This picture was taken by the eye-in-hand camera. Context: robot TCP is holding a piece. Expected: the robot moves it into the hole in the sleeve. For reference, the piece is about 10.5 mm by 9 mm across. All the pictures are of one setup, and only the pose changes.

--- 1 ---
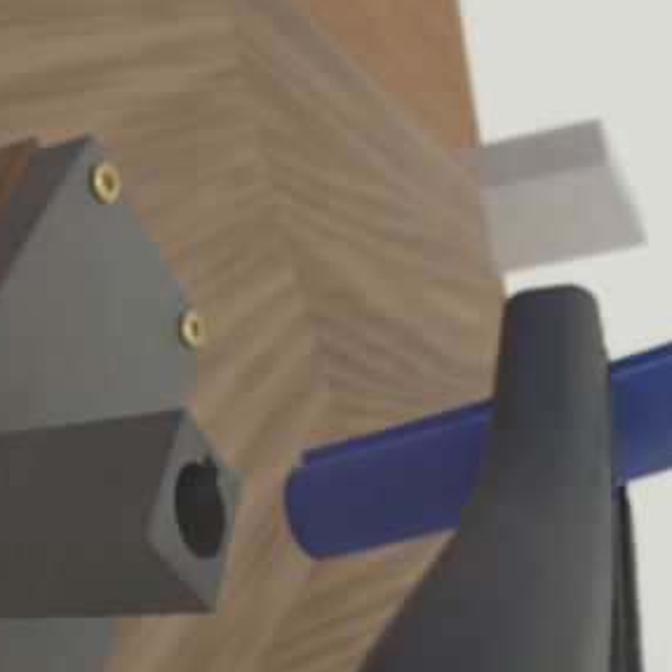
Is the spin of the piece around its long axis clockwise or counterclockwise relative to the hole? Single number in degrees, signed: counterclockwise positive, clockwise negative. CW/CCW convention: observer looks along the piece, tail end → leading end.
16

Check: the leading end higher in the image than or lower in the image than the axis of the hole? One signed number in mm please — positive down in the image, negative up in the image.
1.5

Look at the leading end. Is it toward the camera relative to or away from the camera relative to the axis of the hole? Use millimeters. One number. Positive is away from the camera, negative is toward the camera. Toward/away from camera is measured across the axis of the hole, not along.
-1.3
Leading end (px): [310, 513]
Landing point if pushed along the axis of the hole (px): [196, 526]

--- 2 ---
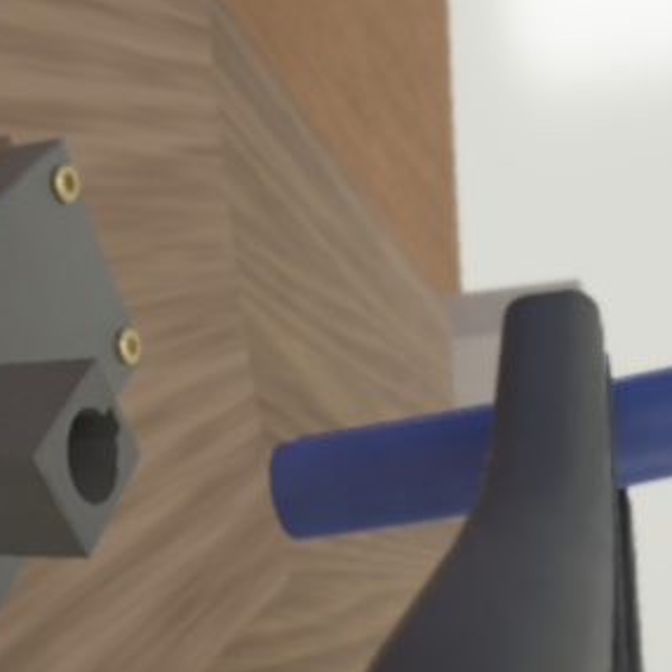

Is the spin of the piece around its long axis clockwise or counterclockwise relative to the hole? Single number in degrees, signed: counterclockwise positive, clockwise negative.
4

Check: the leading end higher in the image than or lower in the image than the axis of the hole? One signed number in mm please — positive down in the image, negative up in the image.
4.0

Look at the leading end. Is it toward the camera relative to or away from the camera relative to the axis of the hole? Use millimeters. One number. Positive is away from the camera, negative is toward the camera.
-2.0
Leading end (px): [291, 491]
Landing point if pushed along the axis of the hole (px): [86, 496]

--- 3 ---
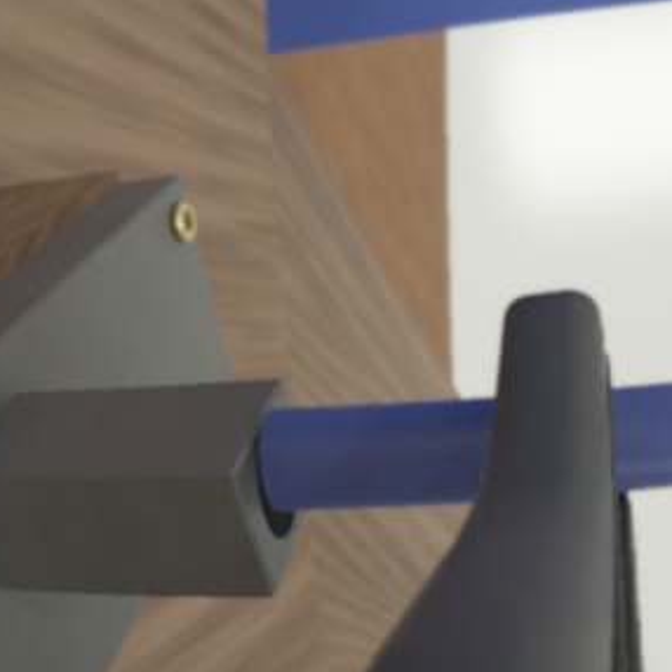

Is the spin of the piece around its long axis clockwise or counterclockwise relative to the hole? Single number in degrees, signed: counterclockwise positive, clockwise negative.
0

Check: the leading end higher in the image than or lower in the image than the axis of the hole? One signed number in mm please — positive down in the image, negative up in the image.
-2.2

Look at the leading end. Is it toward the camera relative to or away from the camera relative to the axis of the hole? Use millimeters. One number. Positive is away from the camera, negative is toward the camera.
-2.3
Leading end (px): [275, 459]
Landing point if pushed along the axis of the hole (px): [267, 459]
